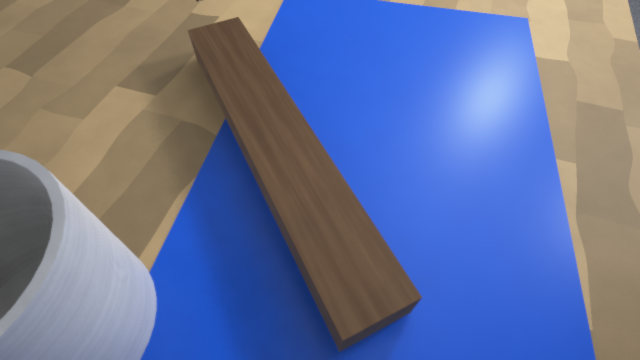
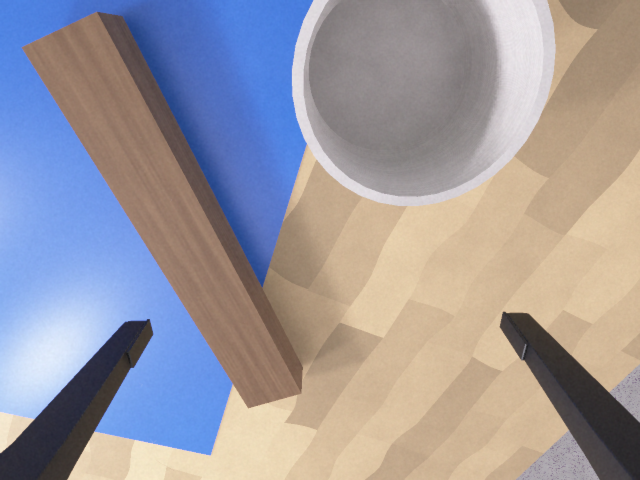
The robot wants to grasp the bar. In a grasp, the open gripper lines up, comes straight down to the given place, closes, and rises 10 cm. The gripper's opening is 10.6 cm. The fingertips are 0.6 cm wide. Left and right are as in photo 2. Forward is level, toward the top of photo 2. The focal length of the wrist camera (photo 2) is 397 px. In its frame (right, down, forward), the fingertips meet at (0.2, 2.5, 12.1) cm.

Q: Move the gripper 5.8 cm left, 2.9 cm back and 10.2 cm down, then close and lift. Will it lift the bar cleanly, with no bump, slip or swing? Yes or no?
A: Yes

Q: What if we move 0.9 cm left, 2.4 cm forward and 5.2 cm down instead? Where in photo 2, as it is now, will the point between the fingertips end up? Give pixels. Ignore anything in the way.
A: (301, 191)

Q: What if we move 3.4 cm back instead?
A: (324, 403)

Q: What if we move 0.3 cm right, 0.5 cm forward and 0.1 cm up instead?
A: (334, 311)

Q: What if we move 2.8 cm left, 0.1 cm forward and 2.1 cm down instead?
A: (246, 282)
